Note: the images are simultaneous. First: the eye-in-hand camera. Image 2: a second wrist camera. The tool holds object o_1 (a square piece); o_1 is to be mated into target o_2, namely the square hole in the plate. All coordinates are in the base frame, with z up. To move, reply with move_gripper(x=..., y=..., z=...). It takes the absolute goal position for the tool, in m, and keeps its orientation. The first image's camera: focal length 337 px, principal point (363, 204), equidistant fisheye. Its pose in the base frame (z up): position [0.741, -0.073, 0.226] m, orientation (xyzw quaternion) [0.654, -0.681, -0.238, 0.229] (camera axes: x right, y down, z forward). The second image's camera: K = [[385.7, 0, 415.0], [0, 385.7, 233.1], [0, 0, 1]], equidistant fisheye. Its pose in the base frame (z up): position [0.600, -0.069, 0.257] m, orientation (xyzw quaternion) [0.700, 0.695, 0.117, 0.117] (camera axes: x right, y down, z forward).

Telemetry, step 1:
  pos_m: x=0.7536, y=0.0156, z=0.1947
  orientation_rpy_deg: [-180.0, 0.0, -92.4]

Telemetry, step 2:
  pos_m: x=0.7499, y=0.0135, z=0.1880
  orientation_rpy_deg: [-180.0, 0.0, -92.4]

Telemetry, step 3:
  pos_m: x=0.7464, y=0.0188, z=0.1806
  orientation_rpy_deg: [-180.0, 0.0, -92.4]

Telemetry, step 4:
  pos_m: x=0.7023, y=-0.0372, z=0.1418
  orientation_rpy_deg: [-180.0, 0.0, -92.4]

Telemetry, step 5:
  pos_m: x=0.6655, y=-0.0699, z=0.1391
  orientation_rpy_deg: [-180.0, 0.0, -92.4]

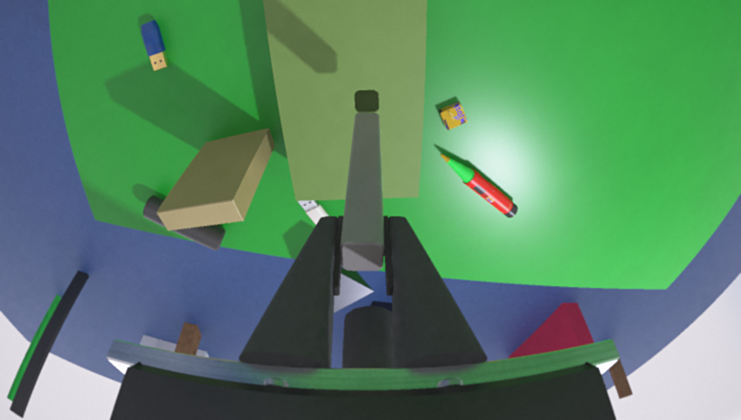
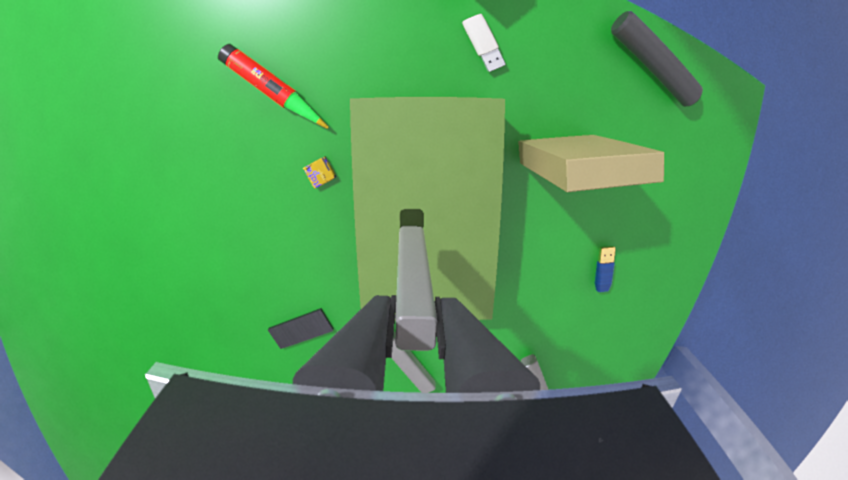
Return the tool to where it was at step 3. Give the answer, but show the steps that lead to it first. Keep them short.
Now at x=0.6655, y=-0.0699, z=0.1391
Move by x=0.0809, y=0.0887, z=0.0415
x: 0.6655 + 0.0809 = 0.7464
y: -0.0699 + 0.0887 = 0.0188
z: 0.1391 + 0.0415 = 0.1806
So: move_gripper(x=0.7464, y=0.0188, z=0.1806)
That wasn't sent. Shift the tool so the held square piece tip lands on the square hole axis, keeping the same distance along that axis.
move_gripper(x=0.6657, y=-0.0699, z=0.1391)
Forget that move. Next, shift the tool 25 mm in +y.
move_gripper(x=0.6655, y=-0.0449, z=0.1391)
